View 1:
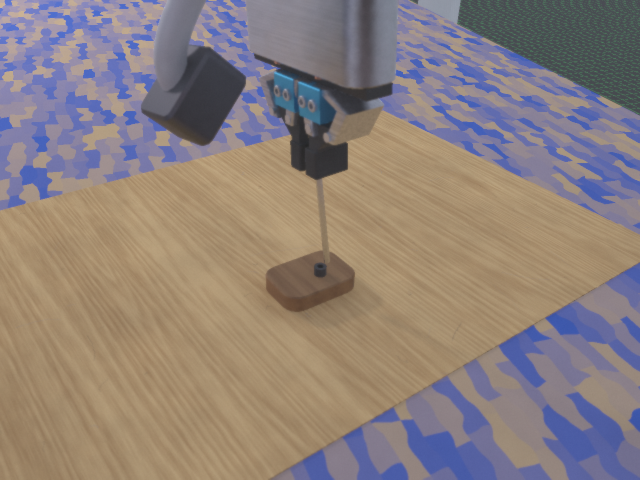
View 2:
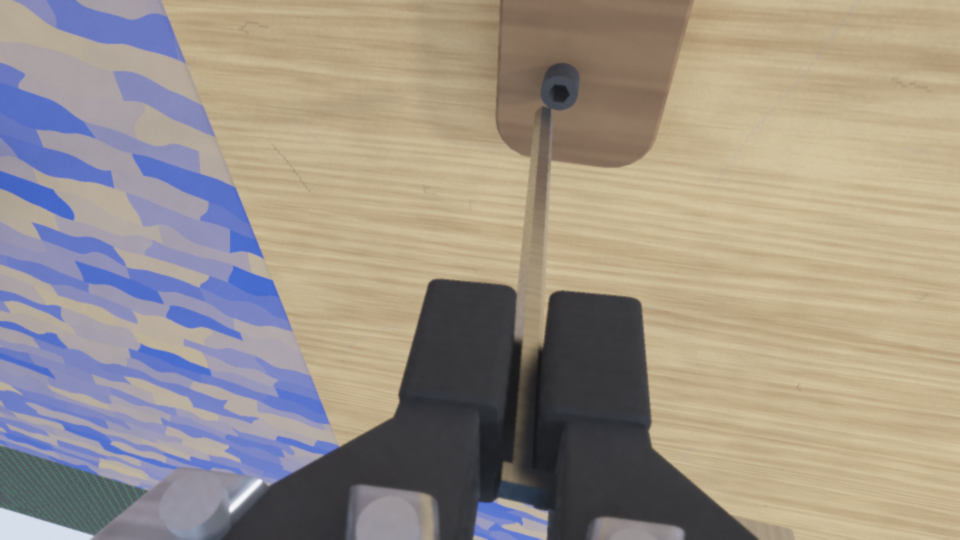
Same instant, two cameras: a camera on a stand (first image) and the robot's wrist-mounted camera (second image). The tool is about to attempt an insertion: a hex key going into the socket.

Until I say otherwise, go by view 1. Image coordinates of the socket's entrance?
(320, 266)
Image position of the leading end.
(327, 262)
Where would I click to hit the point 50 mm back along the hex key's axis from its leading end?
(319, 184)
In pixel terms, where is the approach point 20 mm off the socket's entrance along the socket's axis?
(321, 237)
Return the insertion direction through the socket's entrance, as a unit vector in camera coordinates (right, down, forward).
[-0.04, 0.84, 0.54]
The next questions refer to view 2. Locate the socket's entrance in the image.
(558, 93)
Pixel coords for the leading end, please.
(544, 114)
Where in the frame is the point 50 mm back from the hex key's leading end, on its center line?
(531, 286)
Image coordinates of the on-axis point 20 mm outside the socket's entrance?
(546, 152)
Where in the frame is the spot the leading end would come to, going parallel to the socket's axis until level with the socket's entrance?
(546, 105)
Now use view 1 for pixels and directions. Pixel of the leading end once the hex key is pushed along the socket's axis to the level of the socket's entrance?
(326, 266)
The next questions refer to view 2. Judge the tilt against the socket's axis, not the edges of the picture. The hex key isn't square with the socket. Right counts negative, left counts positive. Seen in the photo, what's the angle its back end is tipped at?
-4°
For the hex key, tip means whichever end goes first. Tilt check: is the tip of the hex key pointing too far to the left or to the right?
left
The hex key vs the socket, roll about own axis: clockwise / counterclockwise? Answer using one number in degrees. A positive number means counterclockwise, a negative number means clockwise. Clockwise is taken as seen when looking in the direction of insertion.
-12
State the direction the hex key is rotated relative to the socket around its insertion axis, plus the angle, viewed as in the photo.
clockwise, 12°
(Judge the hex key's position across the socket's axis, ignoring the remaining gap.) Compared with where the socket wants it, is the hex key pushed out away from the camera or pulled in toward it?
Pushed out
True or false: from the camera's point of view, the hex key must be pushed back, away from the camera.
False
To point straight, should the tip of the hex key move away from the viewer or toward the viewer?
toward
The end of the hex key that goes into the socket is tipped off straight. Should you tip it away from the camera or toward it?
toward
